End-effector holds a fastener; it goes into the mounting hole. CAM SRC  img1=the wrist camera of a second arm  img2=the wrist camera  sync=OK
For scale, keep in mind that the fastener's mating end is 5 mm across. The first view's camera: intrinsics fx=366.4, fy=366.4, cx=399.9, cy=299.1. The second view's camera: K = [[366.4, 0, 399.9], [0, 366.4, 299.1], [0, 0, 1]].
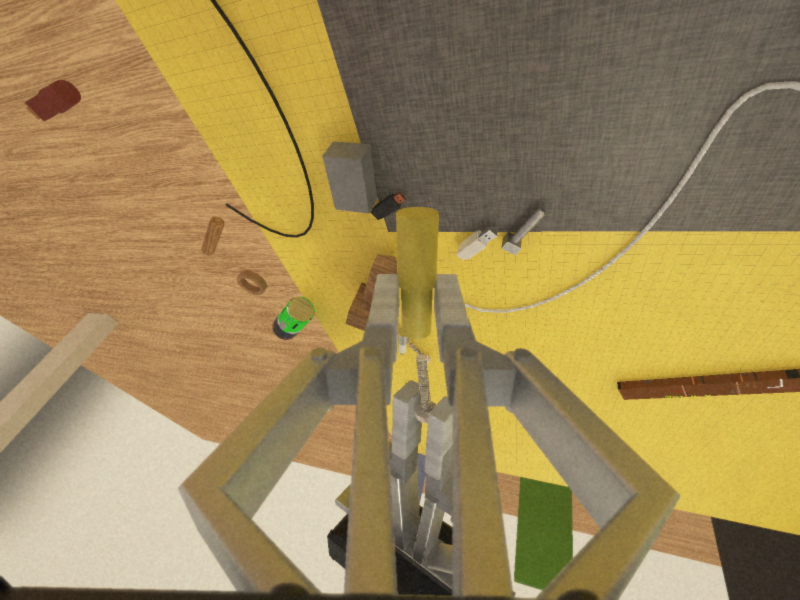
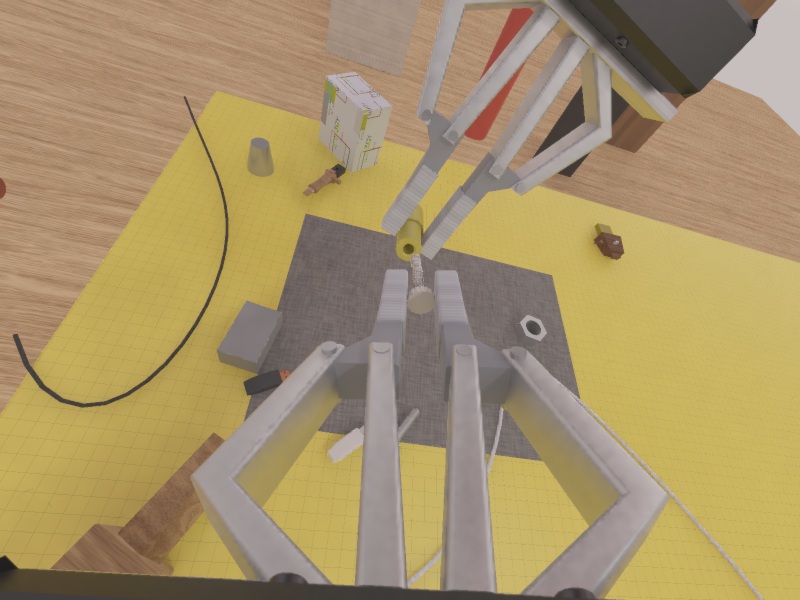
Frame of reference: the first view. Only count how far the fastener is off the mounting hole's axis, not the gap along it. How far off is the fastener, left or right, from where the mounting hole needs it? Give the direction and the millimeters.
2.3 mm right
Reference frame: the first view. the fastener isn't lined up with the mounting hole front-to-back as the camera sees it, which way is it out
forward, toward the camera
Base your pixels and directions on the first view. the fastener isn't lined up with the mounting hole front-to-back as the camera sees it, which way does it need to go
back, away from the camera
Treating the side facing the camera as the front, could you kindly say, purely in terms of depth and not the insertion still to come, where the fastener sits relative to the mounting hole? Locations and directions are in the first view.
In front of it
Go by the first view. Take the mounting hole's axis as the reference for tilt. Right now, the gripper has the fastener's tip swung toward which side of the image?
Left
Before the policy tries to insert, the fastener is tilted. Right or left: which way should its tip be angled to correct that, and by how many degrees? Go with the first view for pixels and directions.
Right, 6 degrees
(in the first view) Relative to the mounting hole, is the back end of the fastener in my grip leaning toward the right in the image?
Yes
